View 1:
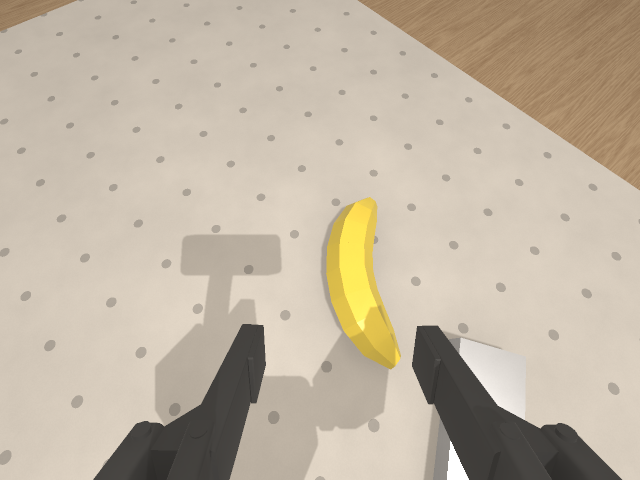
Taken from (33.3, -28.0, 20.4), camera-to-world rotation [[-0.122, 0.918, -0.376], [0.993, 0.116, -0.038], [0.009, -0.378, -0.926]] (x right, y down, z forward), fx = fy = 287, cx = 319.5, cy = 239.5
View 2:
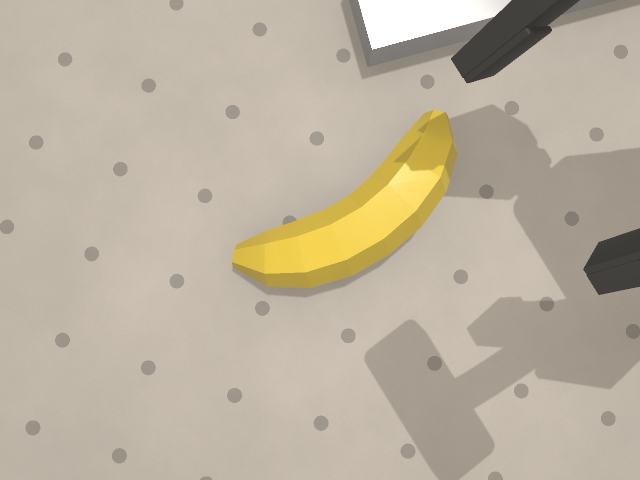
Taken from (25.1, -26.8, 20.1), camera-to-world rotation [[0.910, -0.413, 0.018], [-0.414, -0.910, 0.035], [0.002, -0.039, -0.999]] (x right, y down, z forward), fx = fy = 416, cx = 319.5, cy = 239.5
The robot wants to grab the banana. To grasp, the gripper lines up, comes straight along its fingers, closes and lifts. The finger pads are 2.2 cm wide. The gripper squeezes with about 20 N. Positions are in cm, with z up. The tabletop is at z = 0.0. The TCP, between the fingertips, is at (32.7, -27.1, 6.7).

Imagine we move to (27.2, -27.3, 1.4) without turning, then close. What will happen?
It's held firmly, and lifts cleanly.

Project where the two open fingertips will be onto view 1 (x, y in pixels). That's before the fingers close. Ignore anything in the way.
(290, 264) and (387, 265)

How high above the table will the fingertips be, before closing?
1.4 cm

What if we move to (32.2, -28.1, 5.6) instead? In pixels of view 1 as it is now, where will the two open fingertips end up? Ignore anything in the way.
(250, 332) and (386, 333)

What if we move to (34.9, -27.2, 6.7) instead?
(251, 402) and (410, 402)

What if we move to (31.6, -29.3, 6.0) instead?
(226, 316) and (363, 317)

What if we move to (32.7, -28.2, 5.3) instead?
(247, 343) and (382, 344)

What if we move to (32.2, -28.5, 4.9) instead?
(245, 333) and (375, 333)

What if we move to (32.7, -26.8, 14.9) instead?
(202, 329) and (569, 331)

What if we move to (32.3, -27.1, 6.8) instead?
(266, 335) and (414, 336)
